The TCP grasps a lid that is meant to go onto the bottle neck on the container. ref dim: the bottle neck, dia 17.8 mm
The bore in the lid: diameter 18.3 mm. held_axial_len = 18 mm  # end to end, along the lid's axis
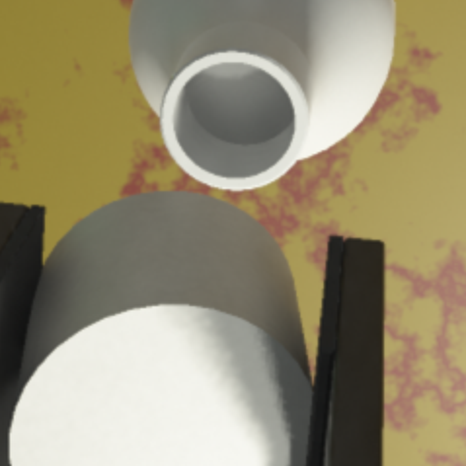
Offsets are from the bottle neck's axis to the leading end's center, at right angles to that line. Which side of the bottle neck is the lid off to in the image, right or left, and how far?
Left, 0.7 mm
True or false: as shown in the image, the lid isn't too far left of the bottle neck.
False
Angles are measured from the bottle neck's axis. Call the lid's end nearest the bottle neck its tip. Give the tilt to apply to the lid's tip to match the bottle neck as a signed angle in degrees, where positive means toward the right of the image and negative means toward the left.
+10°
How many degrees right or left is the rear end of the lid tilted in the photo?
10° right.
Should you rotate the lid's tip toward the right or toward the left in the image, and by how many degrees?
Toward the right, 10°
